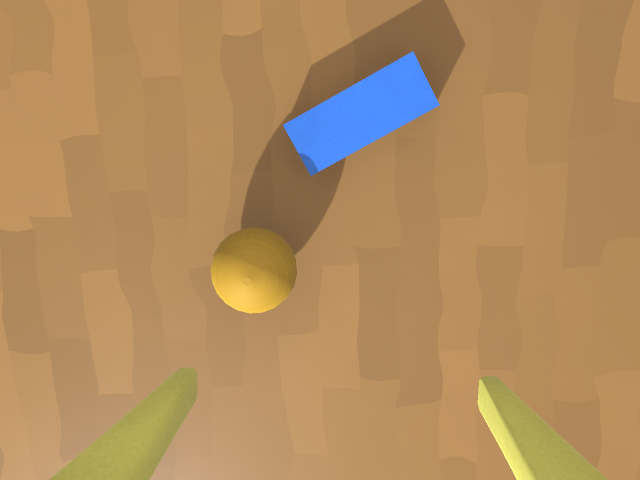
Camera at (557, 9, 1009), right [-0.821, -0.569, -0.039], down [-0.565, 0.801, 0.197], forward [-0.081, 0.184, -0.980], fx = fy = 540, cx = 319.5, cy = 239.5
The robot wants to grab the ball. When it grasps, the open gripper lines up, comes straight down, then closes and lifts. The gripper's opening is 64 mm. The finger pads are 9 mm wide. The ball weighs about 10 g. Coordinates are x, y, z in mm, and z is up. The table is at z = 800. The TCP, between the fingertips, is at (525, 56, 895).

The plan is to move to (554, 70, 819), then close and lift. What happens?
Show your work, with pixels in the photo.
Open fingertips: (166, 273) and (340, 277)
Their height above the table: 19 mm
Way in: clear.
The fingers overlap it by 13 mm from their tips.
Width at the pads: 30 mm
Once gripped, the pads press on it about 10° from head-on.
Weight: about 10 g
Center of mass: (254, 270), 1 mm horizontally from the middle of where it's gripped
The pads can hold that.
Answer: It's held firmly, and lifts cleanly.

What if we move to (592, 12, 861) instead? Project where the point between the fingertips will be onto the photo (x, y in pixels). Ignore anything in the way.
(228, 66)

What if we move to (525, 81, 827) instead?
(298, 351)

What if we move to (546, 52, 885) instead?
(278, 309)

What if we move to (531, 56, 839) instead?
(323, 297)

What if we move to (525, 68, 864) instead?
(314, 367)

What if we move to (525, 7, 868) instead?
(446, 196)

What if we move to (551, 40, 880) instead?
(287, 251)

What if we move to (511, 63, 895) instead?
(368, 443)
